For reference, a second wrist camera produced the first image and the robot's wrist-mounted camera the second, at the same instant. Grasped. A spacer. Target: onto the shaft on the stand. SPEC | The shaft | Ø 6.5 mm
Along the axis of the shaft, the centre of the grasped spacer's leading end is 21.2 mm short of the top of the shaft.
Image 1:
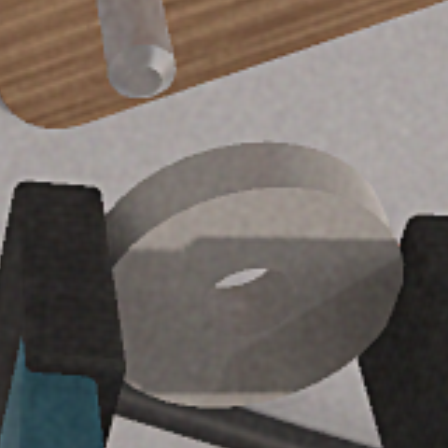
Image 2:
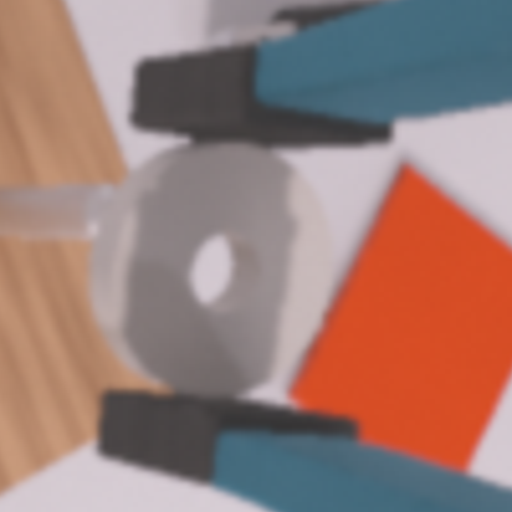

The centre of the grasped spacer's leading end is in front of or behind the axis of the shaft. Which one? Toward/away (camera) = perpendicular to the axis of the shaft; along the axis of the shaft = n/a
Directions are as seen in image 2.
in front

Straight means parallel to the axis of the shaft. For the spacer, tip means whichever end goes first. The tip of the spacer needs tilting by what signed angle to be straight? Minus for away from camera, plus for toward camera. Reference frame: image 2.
+2.3°

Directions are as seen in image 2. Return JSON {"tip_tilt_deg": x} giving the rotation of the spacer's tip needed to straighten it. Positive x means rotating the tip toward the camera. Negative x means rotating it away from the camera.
{"tip_tilt_deg": 2.3}

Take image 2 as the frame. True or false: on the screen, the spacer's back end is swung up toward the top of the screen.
False

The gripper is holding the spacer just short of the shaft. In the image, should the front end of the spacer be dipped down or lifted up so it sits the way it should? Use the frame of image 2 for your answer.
down

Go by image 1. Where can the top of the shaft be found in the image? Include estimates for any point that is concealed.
[143, 81]

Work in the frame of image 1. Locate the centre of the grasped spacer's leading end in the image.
[233, 253]

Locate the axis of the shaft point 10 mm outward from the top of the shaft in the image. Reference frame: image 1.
[156, 150]

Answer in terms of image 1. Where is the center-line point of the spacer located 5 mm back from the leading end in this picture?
[248, 297]

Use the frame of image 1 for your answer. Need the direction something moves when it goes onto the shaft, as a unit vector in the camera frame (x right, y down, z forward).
[-0.03, -0.54, 0.84]

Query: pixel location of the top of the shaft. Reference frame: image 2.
[114, 212]

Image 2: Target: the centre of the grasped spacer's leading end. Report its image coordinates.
[199, 266]

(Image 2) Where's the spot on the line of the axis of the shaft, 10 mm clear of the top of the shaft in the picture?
[159, 213]

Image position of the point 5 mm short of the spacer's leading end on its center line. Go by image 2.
[223, 272]

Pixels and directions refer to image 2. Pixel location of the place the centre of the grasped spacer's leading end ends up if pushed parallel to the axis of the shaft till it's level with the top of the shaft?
[99, 259]

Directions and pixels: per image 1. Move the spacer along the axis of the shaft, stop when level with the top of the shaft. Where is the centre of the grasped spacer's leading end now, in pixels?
[198, 98]

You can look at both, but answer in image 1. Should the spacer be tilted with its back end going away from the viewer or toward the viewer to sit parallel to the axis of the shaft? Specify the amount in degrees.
toward, 3.8 degrees

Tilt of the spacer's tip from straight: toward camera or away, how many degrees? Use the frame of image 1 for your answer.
Toward, 3.8°

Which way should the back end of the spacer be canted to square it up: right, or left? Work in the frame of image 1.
It should be canted left.

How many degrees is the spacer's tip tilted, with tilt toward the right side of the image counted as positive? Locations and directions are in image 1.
-4.5°
